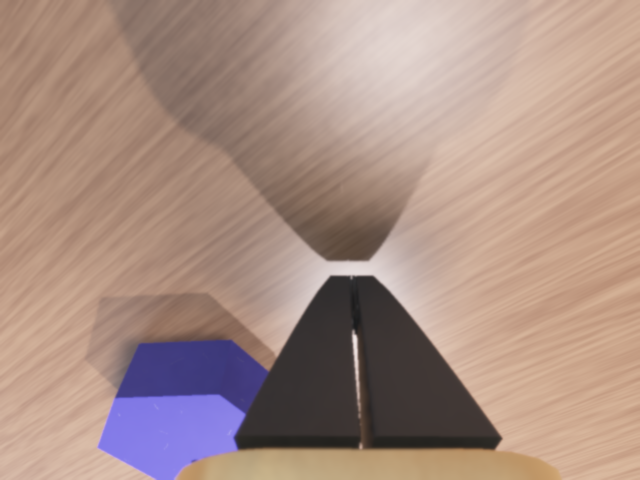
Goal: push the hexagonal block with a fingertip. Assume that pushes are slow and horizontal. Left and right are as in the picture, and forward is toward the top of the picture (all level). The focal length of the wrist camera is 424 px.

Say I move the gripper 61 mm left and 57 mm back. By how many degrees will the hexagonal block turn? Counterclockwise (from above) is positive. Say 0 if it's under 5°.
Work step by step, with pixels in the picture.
The push goes from [351, 283] to [211, 376].
In the picture, it goes mostly left.
The center of mass is at [196, 416]. Projected to the push's height, it's at [199, 405].
The push's line passes above the center of mass.
Pushing left, above the center of mass, turns it counterclockwise.
Answer: 17
